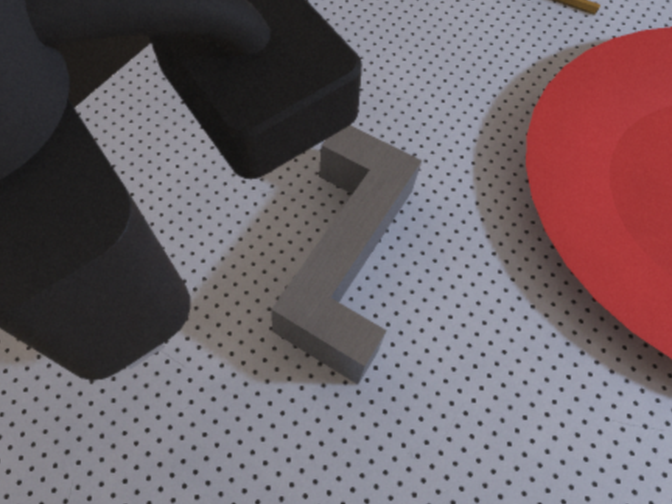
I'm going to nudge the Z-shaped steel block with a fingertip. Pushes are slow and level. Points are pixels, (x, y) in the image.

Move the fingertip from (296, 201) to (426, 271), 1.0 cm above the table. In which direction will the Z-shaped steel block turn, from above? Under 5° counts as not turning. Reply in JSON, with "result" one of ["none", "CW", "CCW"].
{"result": "CW"}
